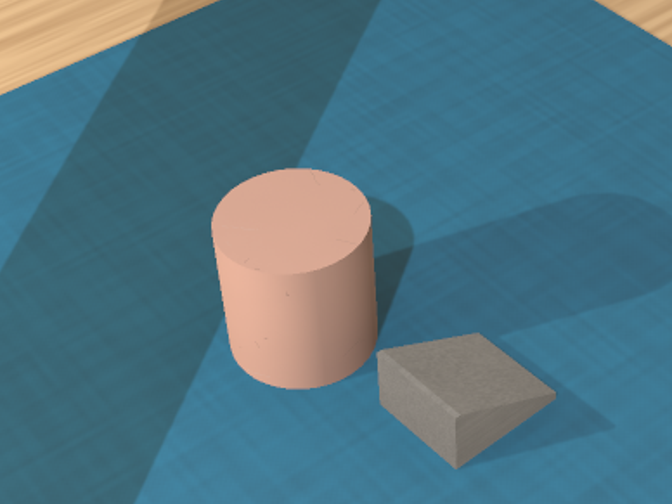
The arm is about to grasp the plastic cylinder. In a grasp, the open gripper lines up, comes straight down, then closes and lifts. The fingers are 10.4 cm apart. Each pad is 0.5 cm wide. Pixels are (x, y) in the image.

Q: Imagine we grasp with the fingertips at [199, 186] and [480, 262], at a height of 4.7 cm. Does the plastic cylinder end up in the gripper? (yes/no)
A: yes
